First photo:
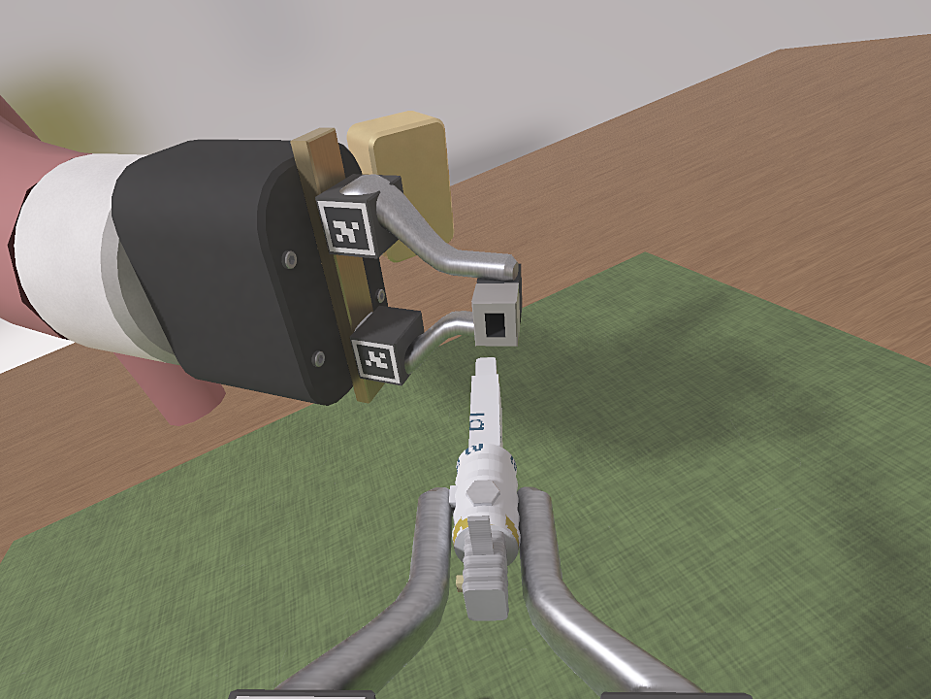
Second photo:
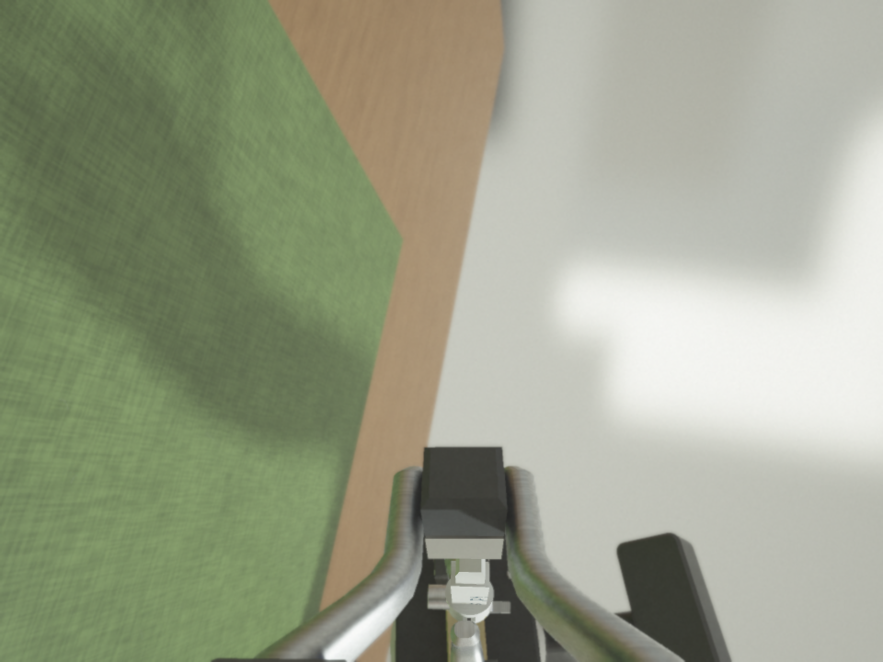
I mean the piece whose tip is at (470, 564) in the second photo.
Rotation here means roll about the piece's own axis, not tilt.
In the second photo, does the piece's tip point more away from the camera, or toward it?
toward
